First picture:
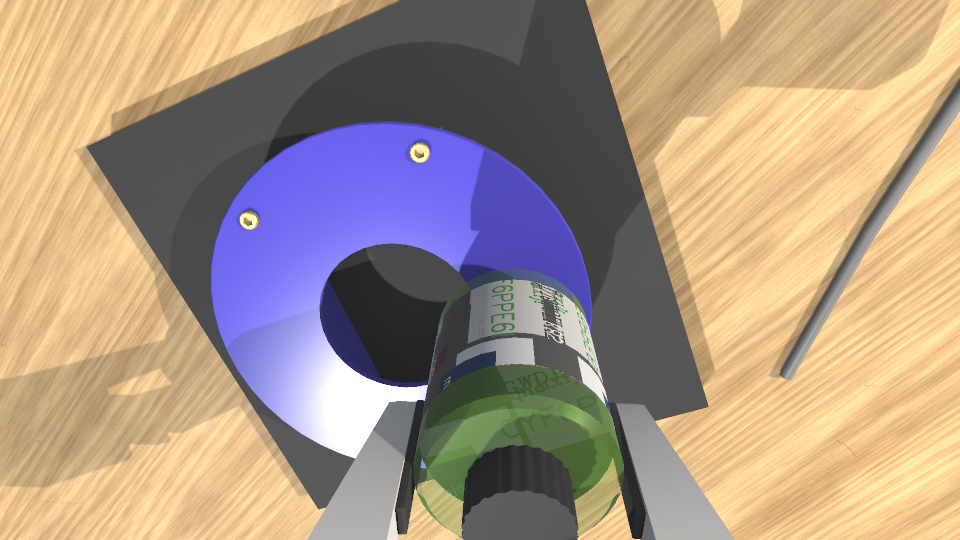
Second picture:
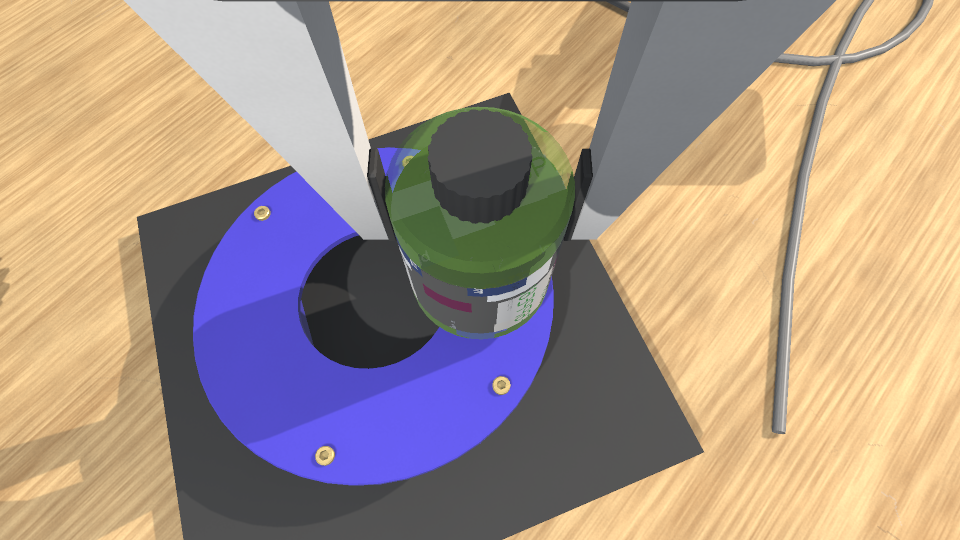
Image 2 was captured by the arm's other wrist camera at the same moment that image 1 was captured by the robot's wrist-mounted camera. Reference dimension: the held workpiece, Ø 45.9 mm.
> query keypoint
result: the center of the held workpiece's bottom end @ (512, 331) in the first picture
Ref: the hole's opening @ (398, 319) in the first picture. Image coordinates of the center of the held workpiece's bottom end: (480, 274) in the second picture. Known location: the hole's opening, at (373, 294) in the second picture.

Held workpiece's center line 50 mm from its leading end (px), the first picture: (516, 447)
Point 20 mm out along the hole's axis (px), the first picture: (385, 350)
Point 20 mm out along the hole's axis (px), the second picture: (360, 270)
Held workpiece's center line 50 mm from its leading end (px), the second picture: (480, 203)
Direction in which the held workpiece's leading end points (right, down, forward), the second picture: [0.00, 0.37, 0.93]
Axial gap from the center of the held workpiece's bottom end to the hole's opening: 10.3 mm
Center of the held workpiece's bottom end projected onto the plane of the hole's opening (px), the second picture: (481, 286)
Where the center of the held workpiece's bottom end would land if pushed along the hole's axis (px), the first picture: (513, 316)

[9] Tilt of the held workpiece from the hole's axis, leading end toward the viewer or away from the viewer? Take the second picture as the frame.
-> Away

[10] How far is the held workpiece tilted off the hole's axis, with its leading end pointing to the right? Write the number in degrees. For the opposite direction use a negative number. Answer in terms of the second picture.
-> -1

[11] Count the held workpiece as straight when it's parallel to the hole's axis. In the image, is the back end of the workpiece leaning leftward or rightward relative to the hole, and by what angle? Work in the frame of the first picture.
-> Rightward, 3°

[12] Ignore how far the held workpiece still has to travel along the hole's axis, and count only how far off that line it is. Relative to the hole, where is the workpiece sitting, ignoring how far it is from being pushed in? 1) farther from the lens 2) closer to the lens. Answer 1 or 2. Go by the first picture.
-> 2

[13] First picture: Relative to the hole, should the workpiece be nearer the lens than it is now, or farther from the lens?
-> Farther
